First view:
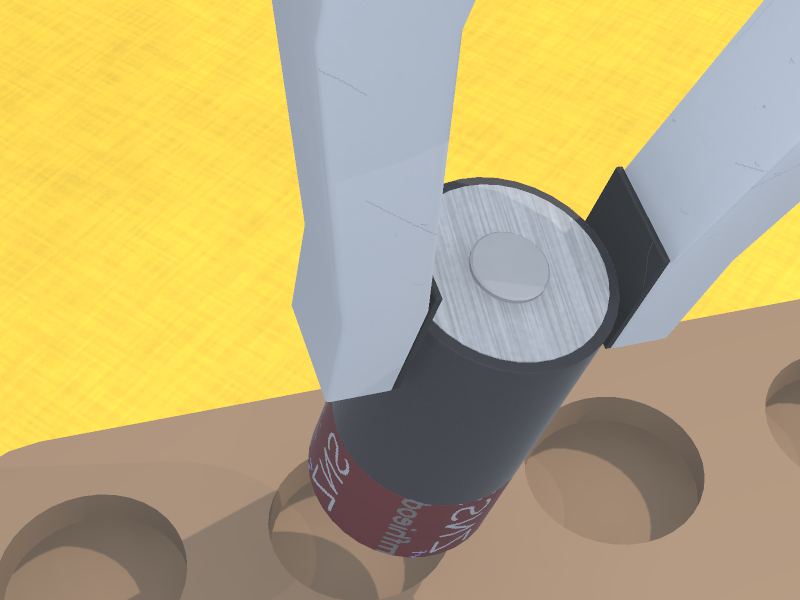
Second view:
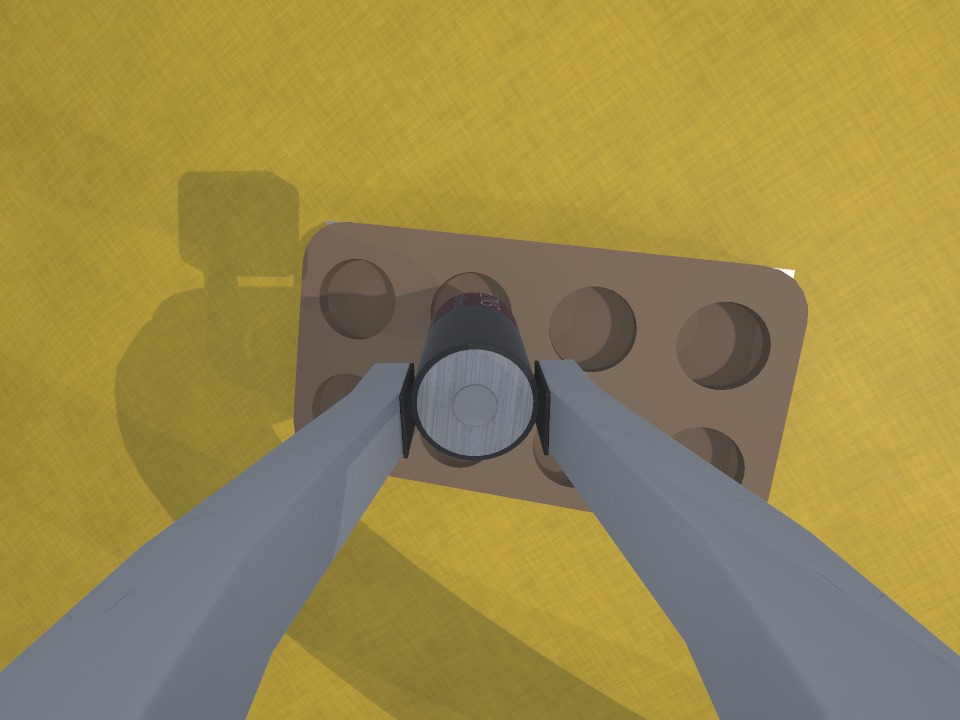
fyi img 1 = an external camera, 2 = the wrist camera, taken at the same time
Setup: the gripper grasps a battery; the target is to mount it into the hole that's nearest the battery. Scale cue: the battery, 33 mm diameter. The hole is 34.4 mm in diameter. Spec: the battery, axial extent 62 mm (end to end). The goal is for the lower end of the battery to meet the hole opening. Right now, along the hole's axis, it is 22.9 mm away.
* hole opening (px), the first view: (360, 519)
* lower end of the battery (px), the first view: (401, 469)
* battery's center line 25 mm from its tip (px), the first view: (439, 397)
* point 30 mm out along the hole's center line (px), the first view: (358, 422)
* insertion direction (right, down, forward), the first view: [-0.01, 0.66, 0.75]
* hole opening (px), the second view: (470, 314)
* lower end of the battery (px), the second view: (473, 336)
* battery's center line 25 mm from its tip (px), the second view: (474, 358)
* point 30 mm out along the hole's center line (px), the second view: (455, 318)
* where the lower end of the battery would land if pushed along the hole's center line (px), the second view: (483, 331)
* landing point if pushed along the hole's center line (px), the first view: (400, 540)

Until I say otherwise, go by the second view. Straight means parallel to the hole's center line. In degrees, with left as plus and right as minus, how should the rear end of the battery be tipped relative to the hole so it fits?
+10°

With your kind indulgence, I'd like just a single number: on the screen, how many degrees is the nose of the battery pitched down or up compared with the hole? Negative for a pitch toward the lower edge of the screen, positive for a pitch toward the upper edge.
+11°

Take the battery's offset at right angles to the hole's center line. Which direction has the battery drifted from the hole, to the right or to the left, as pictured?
It has drifted to the right.

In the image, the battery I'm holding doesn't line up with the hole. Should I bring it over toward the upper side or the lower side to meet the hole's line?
upper

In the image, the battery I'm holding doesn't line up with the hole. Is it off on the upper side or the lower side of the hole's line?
lower

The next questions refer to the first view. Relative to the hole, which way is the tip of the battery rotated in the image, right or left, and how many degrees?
Left, 13 degrees

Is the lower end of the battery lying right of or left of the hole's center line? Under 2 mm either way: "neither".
right

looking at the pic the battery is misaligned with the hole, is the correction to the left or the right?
to the left
